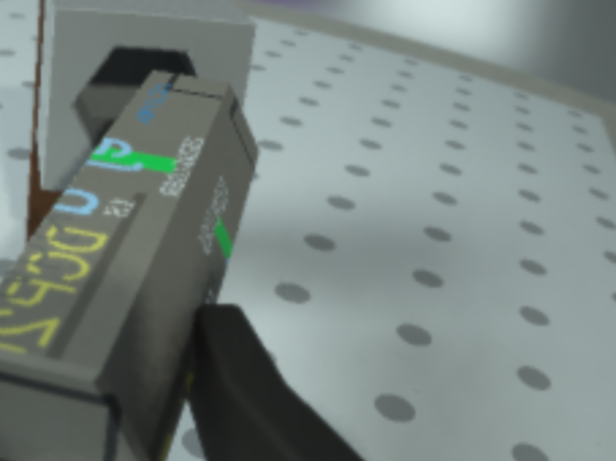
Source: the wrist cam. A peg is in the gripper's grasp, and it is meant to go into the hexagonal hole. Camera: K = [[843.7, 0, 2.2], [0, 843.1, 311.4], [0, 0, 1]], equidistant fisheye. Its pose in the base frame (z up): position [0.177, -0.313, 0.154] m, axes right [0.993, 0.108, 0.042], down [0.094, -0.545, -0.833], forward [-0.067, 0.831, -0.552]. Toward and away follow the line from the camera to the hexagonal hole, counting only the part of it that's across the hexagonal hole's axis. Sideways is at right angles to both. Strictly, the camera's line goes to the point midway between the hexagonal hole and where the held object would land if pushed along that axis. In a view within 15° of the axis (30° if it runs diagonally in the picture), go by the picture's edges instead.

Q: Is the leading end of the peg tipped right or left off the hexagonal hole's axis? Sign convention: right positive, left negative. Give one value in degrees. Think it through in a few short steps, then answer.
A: Leading end at [186, 136]
50 mm back along its center line: [144, 219]
If it were straight, that would be at [228, 221]
The difference has a component of 75.6 px left
At about 4.54 px/mm, that's 75.6 / 4.54 = 16.7 mm
Its back end leans asin(16.7 / 50) = 20° that way, so its leading end points right
=> 20

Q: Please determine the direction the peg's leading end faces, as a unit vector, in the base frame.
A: [0.26, 0.96, 0.05]

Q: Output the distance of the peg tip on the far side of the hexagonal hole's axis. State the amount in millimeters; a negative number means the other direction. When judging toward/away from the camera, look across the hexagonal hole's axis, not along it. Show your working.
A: Leading end at [186, 136], hexagonal hole at [145, 110]
Gap along the axis ≈ 18.2 mm
Pushed straight in, it lands at [173, 113]
Its miss has a component of 14.9 px away from the camera
Scale that way ≈ 3.21 px/mm
Offset = 14.9 / 3.21 = 4.6 mm
=> 4.6

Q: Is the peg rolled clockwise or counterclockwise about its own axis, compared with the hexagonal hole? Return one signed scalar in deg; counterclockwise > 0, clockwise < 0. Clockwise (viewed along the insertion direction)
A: 2

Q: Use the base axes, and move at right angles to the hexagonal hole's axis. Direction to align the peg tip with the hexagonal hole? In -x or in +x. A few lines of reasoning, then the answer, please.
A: Move right ≈ -7.1 mm, along [0.85, 0.09, 0.52]
Move away from the camera ≈ -4.7 mm, along [0.51, 0.05, -0.86]
x: -7.1 × 0.85 + -4.7 × 0.51 = -8.4 mm
=> -x

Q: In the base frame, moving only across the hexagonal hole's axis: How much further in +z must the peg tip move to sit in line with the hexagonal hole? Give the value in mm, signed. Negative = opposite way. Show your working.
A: Move right ≈ -7.1 mm, along [0.85, 0.09, 0.52]
Move away from the camera ≈ -4.7 mm, along [0.51, 0.05, -0.86]
z: -7.1 × 0.52 + -4.7 × -0.86 = 0.4 mm
=> 0.4

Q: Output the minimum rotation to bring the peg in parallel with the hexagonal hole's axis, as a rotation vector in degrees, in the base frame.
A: [-3, 0, 21]
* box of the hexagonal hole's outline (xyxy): [78, 48, 211, 168]
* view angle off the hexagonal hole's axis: 22°
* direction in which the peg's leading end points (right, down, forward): [0.36, -0.54, 0.76]
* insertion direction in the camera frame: [0.00, -0.55, 0.83]
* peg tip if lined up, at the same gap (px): [155, 133]
